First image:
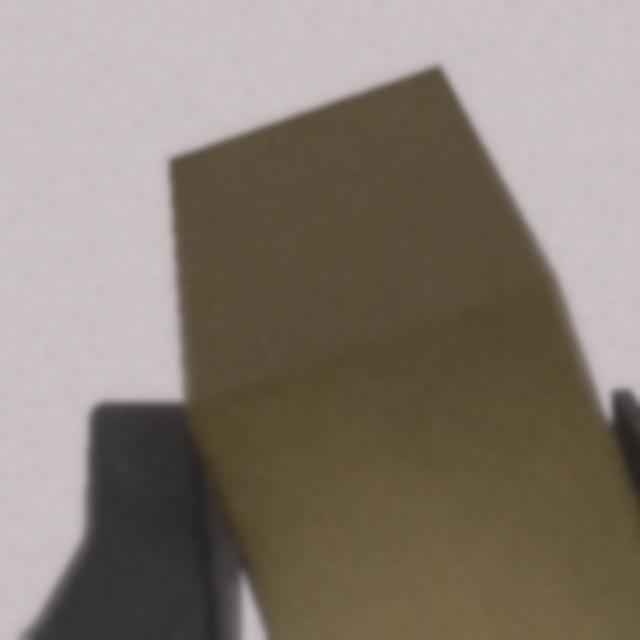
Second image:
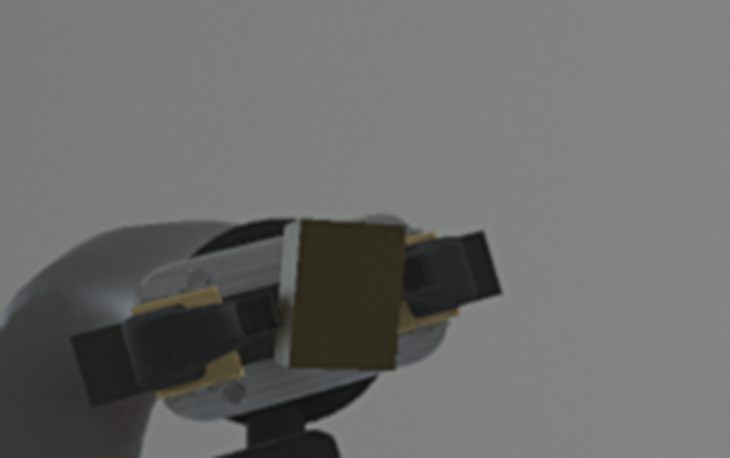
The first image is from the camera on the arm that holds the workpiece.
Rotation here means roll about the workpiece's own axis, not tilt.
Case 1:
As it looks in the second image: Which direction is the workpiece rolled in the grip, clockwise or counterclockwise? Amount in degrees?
clockwise, 19.4°
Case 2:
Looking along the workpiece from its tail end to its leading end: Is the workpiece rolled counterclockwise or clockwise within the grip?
counterclockwise
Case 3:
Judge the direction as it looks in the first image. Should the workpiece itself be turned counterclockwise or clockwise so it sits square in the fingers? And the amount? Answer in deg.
clockwise, 19.4°
